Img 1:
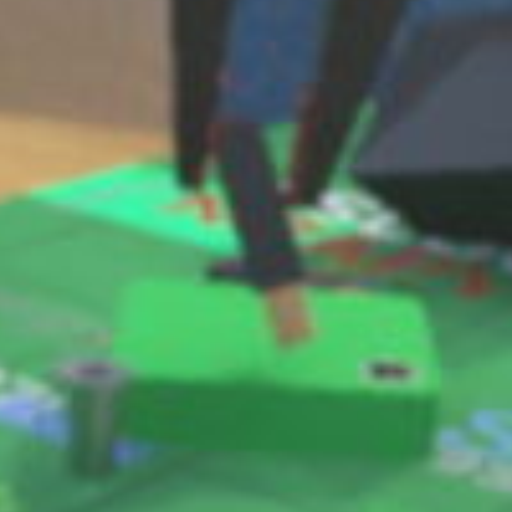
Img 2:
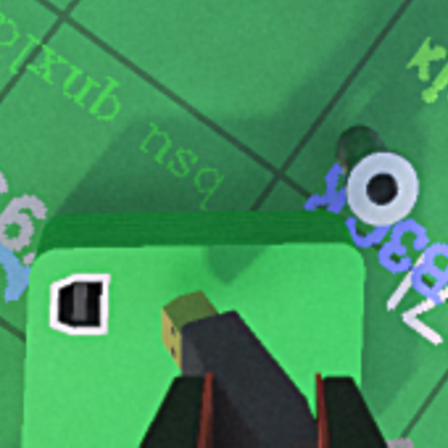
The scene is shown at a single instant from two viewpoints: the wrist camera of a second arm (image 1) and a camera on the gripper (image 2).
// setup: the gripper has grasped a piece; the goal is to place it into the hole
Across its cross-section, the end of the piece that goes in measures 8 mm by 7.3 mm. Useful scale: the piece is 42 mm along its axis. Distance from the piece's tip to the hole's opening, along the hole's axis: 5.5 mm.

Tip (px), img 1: (296, 338)
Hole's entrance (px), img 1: (390, 371)
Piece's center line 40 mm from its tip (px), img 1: (235, 132)
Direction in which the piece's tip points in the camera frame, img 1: [0.26, 0.92, 0.29]
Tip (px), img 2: (181, 317)
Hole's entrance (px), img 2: (79, 304)
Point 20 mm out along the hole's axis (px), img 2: (66, 377)
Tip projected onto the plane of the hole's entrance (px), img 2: (180, 299)
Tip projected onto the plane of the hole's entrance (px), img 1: (294, 366)
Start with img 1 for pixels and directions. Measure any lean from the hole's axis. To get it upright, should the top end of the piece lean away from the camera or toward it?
away
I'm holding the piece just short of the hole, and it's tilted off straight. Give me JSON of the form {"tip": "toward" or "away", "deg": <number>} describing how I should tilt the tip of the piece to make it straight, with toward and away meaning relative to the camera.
{"tip": "toward", "deg": 2}
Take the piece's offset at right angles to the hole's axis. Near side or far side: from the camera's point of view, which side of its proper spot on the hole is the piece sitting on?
Near side
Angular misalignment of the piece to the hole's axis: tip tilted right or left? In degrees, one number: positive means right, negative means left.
20
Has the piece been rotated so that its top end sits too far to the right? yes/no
no
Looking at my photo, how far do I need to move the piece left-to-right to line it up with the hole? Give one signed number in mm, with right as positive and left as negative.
+17.7 mm
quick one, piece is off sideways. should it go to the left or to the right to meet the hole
to the right
